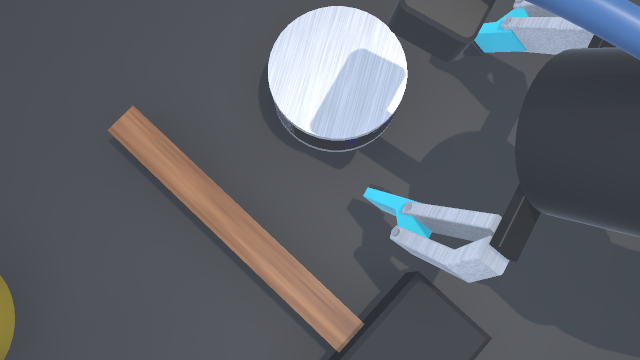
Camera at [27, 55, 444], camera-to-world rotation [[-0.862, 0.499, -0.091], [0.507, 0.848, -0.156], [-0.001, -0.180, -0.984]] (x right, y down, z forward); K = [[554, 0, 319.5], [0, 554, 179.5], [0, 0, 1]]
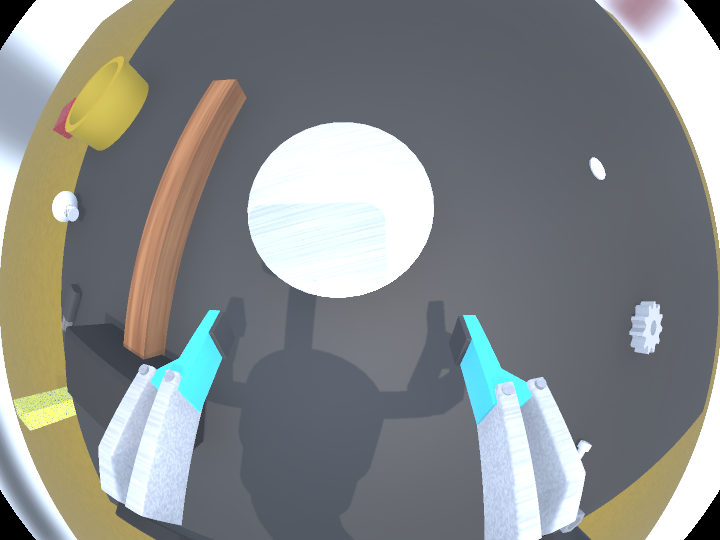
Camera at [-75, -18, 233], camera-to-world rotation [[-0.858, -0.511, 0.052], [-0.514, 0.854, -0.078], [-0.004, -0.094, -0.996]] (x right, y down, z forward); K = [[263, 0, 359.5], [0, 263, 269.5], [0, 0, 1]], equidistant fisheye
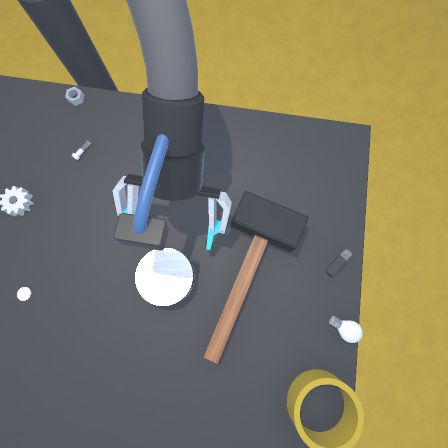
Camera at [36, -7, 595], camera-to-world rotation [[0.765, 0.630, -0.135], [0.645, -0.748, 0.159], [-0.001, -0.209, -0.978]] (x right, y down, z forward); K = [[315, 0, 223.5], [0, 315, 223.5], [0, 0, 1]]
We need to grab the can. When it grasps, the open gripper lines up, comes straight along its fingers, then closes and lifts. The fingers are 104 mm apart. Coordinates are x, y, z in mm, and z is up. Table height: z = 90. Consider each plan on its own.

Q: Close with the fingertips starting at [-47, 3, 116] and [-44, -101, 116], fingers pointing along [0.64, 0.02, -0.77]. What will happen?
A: It's held firmly, and lifts cleanly.

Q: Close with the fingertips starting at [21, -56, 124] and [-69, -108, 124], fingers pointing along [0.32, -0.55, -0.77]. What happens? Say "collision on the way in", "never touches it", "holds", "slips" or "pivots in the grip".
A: slips

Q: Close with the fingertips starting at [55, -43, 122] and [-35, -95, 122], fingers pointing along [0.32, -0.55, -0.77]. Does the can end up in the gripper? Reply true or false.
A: false

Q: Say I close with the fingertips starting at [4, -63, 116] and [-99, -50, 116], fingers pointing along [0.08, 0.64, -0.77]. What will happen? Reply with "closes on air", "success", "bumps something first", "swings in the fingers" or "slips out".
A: success

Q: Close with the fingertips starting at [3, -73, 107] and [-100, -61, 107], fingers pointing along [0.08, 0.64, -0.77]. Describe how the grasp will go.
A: It's held firmly, and lifts cleanly.

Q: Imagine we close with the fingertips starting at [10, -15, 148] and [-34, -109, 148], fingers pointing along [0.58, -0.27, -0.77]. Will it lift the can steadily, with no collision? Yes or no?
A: No

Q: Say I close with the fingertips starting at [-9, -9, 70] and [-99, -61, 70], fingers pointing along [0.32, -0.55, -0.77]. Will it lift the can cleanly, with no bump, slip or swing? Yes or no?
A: No

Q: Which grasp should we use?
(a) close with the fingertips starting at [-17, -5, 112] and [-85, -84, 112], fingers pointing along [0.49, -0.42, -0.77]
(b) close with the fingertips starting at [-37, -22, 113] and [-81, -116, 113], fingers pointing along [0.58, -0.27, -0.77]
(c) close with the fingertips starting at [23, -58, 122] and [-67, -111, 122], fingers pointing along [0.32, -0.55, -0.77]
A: (a)

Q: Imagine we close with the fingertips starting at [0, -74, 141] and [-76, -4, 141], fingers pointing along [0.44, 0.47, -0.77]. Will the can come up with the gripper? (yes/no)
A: no

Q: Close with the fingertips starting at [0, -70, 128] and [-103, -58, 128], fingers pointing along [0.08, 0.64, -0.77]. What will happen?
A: It slips out of the fingers as they lift.

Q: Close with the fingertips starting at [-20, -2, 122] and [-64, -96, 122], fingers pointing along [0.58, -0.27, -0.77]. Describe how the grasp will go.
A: It's held firmly, and lifts cleanly.

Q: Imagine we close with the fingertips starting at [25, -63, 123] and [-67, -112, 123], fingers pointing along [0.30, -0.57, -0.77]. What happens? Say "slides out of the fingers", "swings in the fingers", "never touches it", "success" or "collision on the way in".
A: slides out of the fingers
